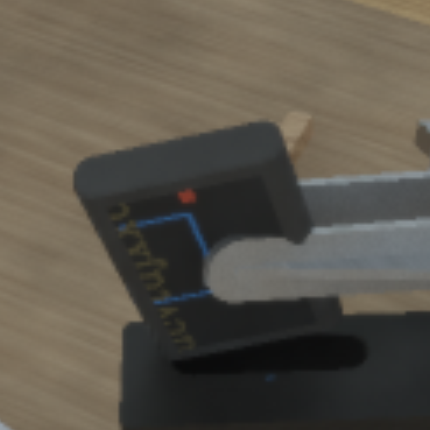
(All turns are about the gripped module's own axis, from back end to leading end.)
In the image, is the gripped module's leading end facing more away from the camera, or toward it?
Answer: Away
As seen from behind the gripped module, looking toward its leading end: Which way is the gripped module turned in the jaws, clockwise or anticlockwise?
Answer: Clockwise
